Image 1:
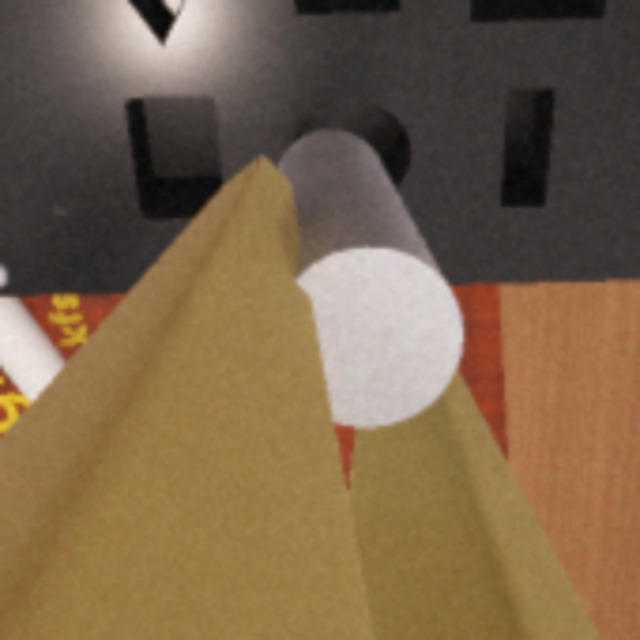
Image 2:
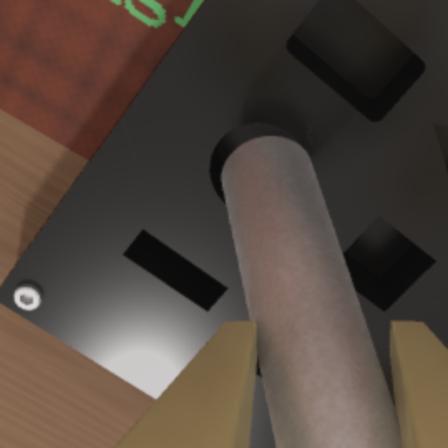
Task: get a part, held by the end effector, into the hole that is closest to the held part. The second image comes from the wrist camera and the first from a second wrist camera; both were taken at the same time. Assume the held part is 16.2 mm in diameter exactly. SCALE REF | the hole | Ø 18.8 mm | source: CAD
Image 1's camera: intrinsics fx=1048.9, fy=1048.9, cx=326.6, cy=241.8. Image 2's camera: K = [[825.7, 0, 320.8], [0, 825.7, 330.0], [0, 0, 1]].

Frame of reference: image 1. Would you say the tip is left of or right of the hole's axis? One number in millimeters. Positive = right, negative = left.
-3.4
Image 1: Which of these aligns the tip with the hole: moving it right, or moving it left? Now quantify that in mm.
3.4 mm right
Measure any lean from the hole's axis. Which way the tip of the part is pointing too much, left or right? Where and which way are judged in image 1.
It points too much to the left.
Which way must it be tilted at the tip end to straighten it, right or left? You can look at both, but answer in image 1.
right
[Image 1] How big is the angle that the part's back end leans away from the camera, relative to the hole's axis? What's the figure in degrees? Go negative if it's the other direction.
-18
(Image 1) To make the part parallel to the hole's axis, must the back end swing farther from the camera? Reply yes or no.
yes
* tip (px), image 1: (329, 183)
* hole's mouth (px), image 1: (351, 154)
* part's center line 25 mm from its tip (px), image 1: (339, 220)
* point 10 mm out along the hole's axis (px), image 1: (352, 185)
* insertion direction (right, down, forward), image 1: [0.00, -0.53, 0.85]
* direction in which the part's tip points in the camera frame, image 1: [-0.04, -0.25, 0.97]
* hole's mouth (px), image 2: (259, 172)
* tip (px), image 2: (267, 175)
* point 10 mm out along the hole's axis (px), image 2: (256, 193)
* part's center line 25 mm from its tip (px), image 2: (292, 269)
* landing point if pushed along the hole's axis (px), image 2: (270, 158)
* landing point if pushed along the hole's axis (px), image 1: (329, 156)
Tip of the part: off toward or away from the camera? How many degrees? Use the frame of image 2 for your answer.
Toward, 12°
